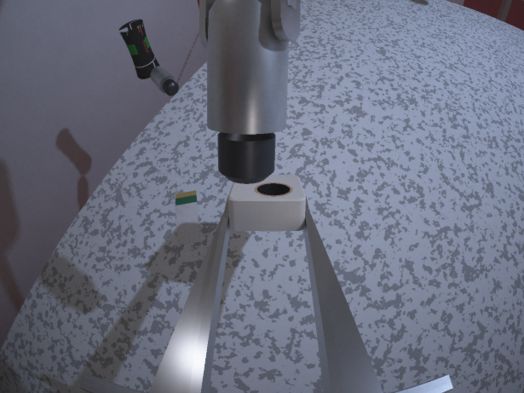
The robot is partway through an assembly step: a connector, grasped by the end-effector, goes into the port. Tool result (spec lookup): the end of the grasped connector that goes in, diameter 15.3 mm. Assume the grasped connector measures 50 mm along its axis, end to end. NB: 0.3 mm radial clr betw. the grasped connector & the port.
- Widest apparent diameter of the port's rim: 33 px
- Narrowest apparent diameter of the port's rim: 12 px
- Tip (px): [246, 176]
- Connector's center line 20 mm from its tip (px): [247, 103]
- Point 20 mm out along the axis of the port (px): [273, 148]

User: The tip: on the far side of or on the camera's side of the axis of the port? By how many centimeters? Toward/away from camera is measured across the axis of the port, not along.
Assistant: 4.98 cm to the camera's side
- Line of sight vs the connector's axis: 69 degrees
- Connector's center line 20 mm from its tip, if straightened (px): [245, 102]
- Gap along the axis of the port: 2.35 cm
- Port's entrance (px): [273, 189]
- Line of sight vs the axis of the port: 68 degrees
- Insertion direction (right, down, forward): [0.00, 0.98, 0.18]

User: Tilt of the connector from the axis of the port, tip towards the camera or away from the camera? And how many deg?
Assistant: 2 degrees away

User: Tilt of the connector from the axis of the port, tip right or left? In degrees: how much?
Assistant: 1 degree left
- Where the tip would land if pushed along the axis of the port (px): [248, 248]
